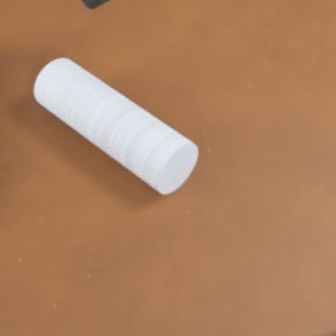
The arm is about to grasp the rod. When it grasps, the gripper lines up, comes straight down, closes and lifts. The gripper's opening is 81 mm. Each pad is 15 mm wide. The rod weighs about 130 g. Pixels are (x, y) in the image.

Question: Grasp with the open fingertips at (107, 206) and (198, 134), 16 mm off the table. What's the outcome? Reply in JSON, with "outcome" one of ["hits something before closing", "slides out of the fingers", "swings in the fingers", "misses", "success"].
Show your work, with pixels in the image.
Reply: Way in: clear.
The fingers overlap it by 23 mm from their tips.
Width at the pads: 37 mm
Once gripped, the pads press on it head-on.
Weight: about 130 g
Center of mass: (113, 123), 47 mm horizontally from the middle of where it's gripped
The pads can hold that.
Answer: {"outcome": "success"}
